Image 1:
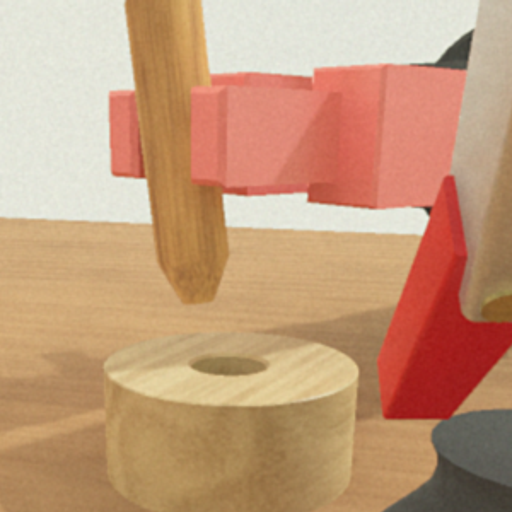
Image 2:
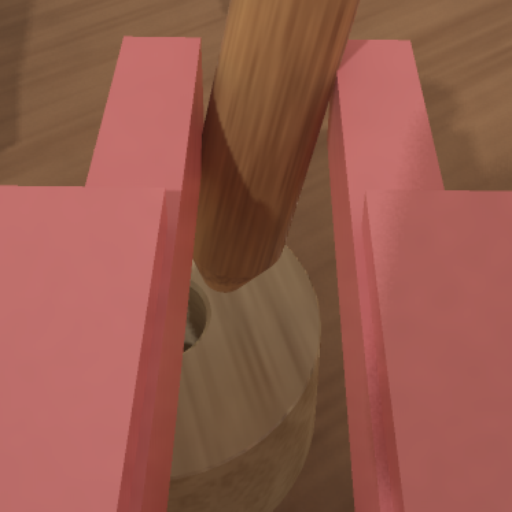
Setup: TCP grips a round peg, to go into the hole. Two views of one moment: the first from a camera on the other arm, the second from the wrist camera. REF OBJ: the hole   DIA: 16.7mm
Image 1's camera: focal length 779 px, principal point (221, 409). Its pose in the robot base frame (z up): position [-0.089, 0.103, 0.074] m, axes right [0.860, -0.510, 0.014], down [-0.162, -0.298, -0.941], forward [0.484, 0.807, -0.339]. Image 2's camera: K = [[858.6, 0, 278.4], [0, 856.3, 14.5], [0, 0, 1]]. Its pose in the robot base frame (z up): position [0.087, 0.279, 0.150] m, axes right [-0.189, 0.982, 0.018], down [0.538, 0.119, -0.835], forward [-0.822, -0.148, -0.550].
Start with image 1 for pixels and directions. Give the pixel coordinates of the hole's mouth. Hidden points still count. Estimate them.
(229, 363)
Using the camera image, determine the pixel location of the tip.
(198, 302)
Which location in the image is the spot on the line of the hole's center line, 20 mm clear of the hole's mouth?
(230, 272)
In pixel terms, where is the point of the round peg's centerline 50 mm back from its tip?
(170, 67)
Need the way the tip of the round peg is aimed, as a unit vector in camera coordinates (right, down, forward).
[0.11, 0.97, 0.20]
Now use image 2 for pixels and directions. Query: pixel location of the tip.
(223, 274)
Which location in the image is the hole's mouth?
(158, 315)
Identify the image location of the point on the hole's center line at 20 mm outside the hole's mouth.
(150, 235)
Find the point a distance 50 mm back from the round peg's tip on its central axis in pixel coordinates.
(286, 29)
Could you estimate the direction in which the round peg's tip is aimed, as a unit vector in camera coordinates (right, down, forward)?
[-0.20, 0.82, 0.54]
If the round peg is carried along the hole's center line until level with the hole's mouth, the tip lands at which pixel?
(224, 319)
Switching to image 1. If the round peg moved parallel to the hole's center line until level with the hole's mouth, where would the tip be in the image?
(198, 352)
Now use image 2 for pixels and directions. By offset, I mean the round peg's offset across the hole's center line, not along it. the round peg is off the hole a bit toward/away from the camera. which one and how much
toward, 2.2 mm
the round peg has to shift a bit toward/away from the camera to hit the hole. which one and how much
away, 2.2 mm
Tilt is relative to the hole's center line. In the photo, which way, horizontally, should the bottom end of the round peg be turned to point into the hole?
Right
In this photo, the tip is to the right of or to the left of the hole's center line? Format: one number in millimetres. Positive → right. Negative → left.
11.2
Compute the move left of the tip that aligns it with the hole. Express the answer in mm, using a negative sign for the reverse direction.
11.2
